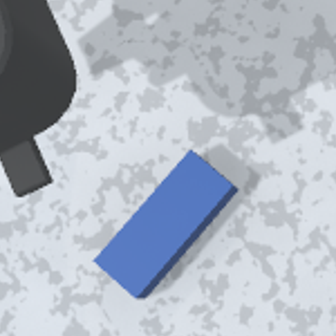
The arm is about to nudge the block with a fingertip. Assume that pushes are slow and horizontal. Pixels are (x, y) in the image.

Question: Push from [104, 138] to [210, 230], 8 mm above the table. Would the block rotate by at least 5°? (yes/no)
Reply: yes
